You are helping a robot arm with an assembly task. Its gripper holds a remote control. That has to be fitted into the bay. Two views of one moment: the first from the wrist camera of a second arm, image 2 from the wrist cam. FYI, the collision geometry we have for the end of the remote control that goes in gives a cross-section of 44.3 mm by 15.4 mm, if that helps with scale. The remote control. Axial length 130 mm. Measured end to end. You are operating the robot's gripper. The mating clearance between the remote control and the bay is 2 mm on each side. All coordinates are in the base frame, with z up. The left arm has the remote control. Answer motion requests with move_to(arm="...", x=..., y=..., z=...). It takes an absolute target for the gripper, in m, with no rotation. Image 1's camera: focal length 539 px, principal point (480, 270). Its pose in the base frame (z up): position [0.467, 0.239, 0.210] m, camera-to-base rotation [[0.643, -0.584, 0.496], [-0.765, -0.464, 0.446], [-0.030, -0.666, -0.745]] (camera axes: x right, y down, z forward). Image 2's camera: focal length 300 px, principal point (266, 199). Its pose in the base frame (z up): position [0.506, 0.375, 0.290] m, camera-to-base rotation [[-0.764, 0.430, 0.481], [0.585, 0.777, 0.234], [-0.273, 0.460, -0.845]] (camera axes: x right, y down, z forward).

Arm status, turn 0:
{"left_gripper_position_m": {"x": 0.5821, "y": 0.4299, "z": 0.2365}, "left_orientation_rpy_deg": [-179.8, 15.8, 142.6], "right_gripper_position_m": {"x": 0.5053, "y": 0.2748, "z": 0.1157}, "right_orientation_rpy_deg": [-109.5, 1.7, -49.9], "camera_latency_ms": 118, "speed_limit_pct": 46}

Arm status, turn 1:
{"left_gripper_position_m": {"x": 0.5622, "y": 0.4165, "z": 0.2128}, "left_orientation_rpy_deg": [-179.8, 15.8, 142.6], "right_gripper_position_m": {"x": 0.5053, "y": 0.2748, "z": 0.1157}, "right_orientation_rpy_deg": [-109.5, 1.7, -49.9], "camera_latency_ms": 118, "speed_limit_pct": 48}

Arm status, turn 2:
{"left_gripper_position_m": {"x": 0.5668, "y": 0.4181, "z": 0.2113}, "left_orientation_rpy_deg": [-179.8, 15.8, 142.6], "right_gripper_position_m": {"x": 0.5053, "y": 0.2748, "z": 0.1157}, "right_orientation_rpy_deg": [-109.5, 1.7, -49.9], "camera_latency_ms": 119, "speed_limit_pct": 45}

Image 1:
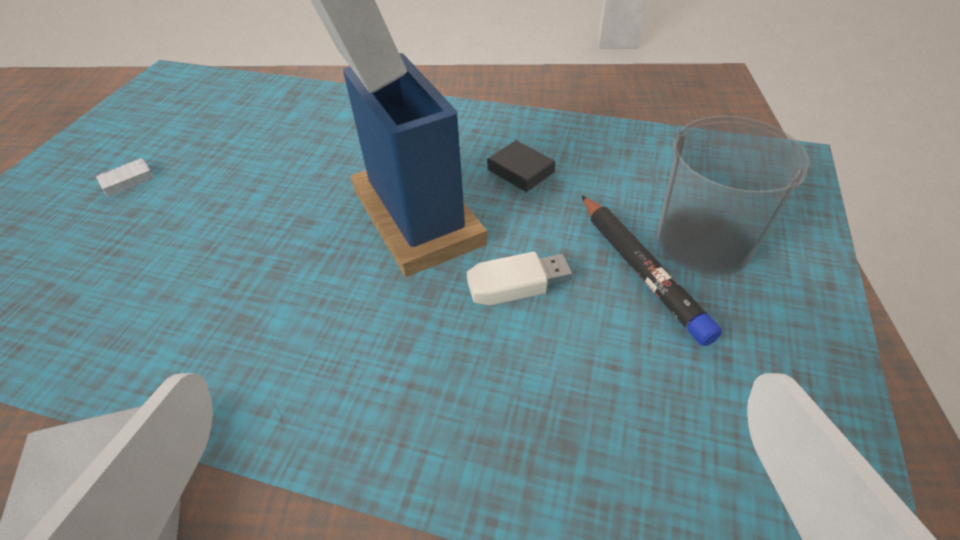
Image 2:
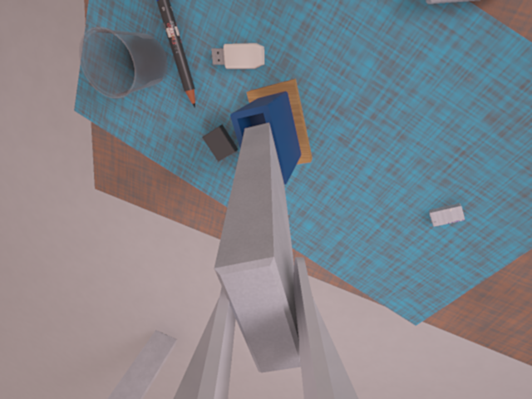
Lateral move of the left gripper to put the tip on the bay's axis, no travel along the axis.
move_to(arm="left", x=0.5728, y=0.4129, z=0.2113)

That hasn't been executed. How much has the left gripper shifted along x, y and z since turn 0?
{"x": -0.0153, "y": -0.0118, "z": -0.0252}

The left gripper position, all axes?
{"x": 0.5668, "y": 0.4181, "z": 0.2113}
